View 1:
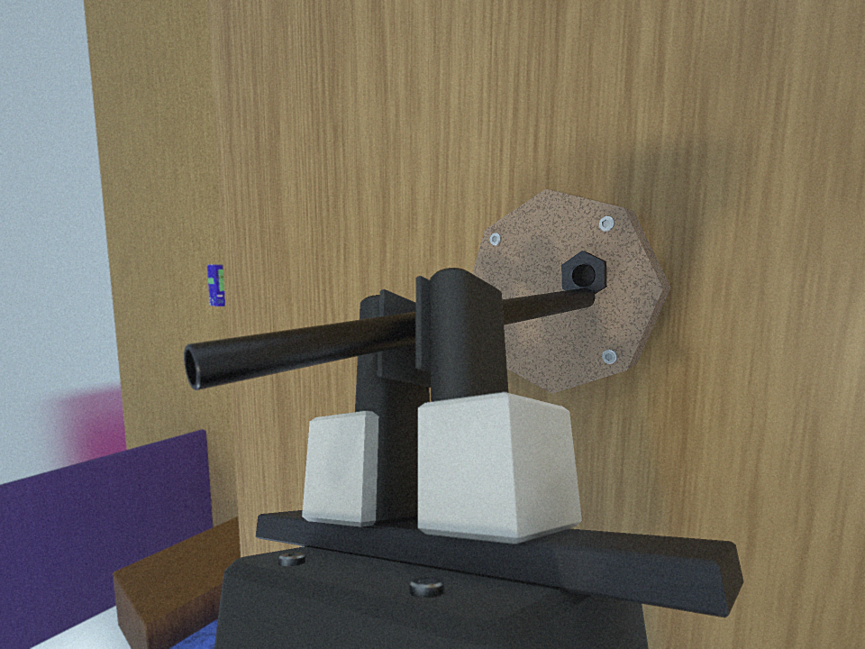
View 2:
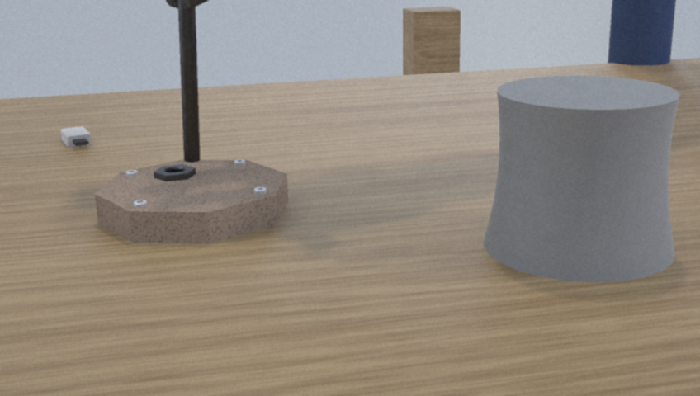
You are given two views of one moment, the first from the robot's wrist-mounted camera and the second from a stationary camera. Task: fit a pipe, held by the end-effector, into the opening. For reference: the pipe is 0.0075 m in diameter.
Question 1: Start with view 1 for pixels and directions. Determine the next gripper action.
Swing the pipe's rear end 6° towards the camera, pivoting on its tip. Move the pipe 8.6 mm up in the image and 1.9 mm away from the camera. Then slide it straight in.
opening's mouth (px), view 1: (582,275)
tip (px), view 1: (585,297)
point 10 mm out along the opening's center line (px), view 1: (572,275)
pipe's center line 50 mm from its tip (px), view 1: (507,311)
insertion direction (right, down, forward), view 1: [0.64, -0.10, 0.76]
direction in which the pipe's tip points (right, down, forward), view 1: [0.71, -0.13, 0.69]
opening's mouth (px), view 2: (174,169)
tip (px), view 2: (192,159)
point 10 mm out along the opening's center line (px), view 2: (172,148)
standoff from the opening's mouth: 3.4 mm
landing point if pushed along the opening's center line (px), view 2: (192,166)
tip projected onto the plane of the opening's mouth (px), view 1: (588,297)
